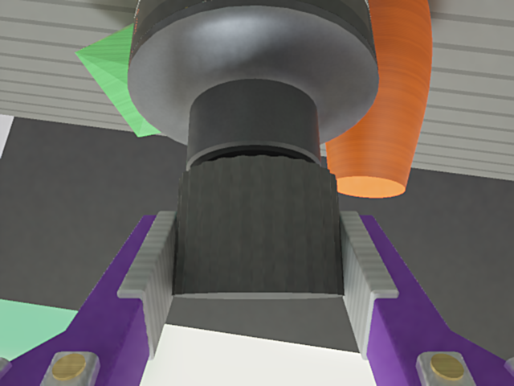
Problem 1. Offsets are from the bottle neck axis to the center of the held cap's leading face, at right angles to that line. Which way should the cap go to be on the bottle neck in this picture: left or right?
left
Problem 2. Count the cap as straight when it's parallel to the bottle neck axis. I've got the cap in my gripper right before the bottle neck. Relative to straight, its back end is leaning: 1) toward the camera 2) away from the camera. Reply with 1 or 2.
2
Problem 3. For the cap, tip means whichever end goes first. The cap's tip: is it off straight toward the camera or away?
Toward, by 3.7°.
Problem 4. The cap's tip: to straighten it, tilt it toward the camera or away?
Away, by 3.7°.
